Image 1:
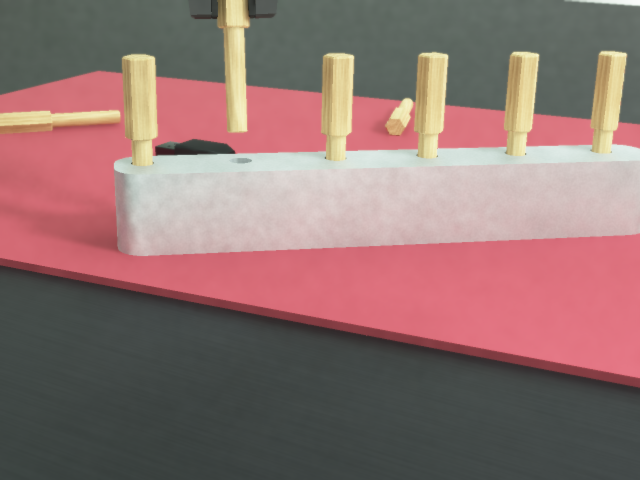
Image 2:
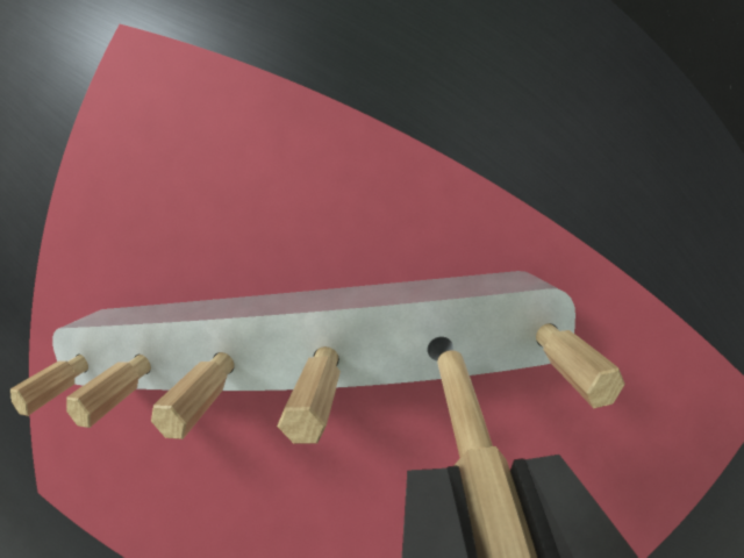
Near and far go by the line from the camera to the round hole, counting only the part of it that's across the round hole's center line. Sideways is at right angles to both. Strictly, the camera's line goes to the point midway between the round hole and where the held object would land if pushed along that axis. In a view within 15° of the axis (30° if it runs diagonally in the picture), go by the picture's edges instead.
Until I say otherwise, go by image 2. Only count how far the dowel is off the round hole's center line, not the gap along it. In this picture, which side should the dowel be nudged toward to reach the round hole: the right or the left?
It should be nudged toward the left.
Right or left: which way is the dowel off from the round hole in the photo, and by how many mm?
Right, 1.4 mm
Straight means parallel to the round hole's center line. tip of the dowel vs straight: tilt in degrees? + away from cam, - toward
-10.7°
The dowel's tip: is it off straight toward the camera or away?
Toward, by 10.7°.
